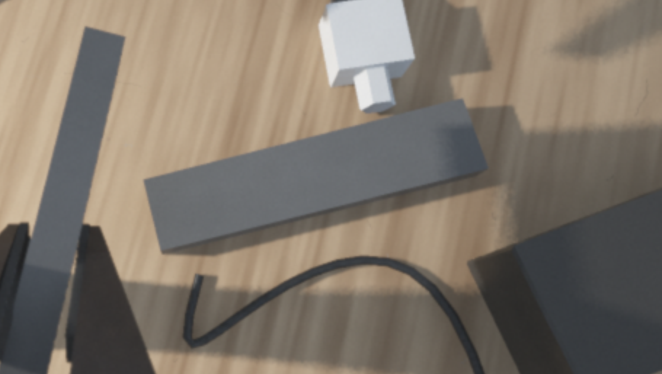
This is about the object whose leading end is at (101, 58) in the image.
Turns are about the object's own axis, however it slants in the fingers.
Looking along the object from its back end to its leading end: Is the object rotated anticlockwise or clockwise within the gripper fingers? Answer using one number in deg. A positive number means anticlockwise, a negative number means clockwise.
-6
